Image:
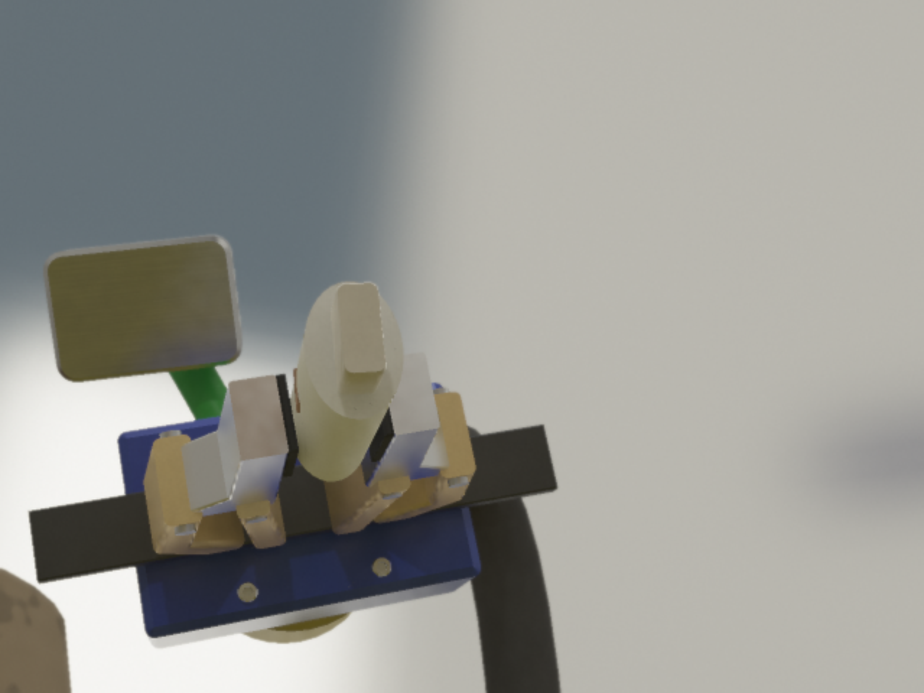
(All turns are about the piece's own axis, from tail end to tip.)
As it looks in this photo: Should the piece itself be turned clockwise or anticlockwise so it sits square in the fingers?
anticlockwise
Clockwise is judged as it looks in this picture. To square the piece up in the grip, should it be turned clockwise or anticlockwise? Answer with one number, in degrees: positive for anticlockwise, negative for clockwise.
5
